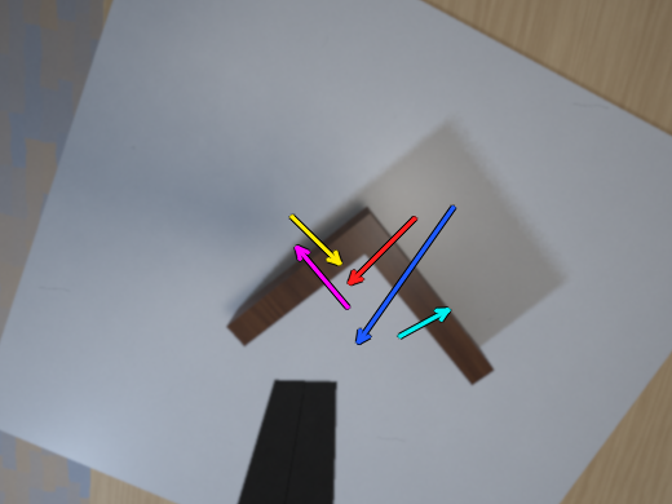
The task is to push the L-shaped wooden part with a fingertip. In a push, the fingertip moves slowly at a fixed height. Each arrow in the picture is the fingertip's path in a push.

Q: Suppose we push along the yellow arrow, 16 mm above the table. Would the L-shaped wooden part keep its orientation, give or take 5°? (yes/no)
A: yes
